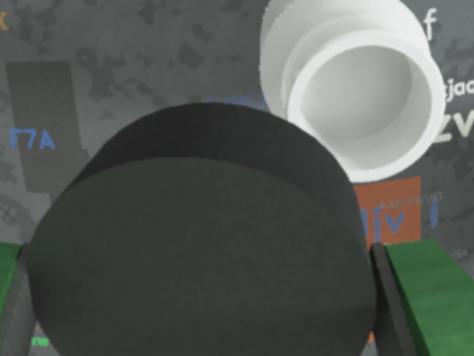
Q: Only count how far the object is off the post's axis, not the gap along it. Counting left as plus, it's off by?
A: 24 mm
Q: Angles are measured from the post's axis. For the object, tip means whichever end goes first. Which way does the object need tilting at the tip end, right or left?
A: Left
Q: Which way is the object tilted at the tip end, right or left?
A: Right
